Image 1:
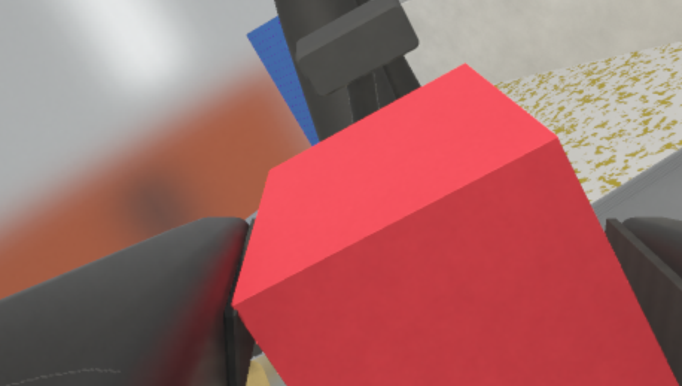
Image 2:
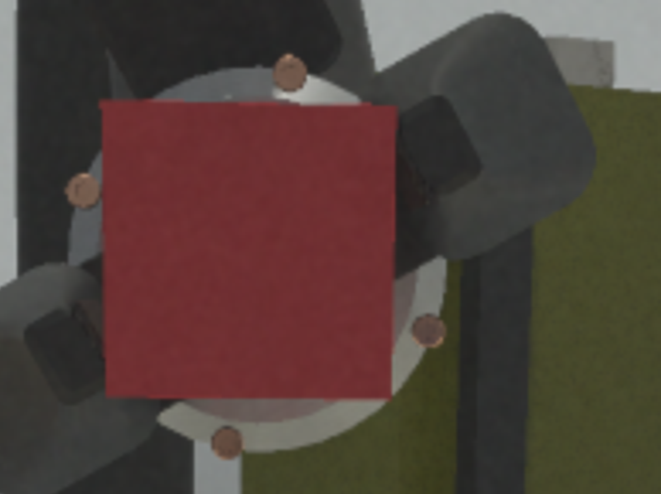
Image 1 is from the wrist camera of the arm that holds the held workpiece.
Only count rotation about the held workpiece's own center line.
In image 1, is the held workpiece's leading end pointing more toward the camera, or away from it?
Away

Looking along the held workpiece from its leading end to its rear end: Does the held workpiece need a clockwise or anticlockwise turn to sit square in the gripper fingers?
Anticlockwise

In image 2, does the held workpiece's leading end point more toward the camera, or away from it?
Toward
